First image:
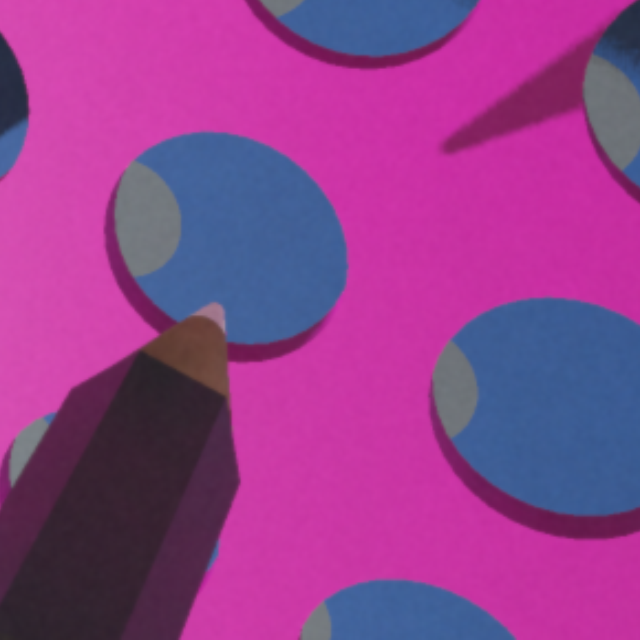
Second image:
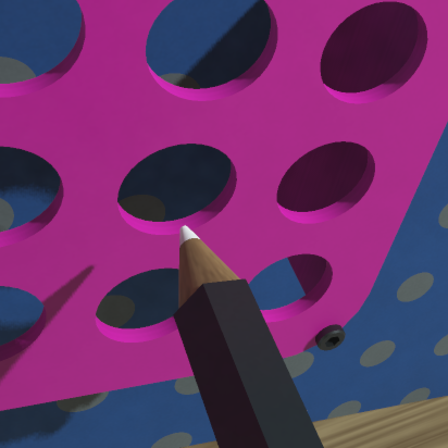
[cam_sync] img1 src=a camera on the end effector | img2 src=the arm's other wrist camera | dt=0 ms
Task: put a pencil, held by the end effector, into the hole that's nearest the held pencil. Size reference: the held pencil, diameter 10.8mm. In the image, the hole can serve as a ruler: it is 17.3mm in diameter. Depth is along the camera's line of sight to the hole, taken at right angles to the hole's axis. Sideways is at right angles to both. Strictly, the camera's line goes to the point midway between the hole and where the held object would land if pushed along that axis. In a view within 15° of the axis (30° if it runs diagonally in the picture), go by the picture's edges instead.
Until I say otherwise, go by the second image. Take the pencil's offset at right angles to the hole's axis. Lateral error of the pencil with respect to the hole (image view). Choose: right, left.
Left
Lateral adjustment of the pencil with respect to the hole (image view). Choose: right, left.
Right
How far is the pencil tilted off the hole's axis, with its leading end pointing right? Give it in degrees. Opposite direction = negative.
-1
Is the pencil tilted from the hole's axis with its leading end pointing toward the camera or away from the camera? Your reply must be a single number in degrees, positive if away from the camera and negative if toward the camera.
+2
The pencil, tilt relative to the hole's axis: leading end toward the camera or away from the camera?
Away
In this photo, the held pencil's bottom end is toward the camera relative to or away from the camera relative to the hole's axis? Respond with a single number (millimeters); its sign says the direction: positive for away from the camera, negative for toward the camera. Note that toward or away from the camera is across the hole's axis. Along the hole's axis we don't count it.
-1
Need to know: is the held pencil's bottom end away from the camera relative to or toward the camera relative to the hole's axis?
Toward
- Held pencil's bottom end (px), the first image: [215, 310]
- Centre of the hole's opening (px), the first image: [222, 248]
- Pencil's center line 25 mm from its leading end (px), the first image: [103, 539]
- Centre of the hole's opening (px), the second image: [179, 191]
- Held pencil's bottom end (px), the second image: [183, 228]
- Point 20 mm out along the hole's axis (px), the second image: [218, 294]
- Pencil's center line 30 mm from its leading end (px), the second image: [258, 412]
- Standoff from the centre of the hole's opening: 8 mm
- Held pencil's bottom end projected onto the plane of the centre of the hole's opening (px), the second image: [169, 190]
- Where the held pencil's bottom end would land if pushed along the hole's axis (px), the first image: [240, 259]
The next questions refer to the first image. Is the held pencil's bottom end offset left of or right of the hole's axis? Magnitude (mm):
Right, 1 mm
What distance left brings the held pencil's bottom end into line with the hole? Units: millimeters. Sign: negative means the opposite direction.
+1
